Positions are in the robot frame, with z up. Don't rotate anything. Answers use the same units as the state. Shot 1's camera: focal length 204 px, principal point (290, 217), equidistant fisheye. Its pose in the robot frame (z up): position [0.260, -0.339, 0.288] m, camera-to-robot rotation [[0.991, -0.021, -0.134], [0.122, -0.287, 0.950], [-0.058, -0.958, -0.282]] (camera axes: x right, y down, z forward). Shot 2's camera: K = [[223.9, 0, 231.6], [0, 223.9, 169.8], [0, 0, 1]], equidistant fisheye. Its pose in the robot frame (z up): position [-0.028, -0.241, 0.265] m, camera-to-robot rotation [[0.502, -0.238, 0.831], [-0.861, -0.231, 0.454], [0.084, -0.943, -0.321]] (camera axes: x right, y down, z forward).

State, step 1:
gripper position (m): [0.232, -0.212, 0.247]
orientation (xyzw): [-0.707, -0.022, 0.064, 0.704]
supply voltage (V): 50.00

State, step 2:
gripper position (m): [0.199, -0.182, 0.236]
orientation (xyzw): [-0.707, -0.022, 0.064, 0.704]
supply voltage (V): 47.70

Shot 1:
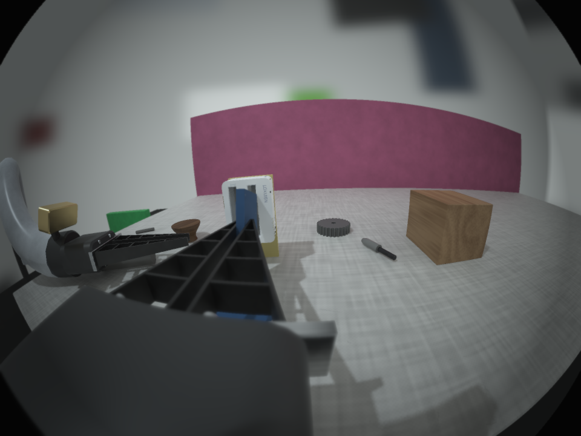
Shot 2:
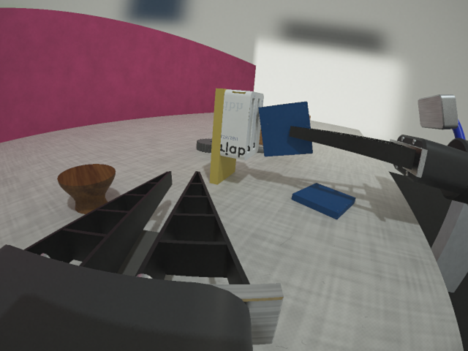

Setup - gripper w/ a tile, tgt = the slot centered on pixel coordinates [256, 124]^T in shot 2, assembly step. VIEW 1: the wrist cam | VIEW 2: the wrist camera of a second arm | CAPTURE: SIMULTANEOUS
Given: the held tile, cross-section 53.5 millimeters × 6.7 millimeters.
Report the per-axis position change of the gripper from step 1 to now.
[-0.033, 0.030, -0.011]
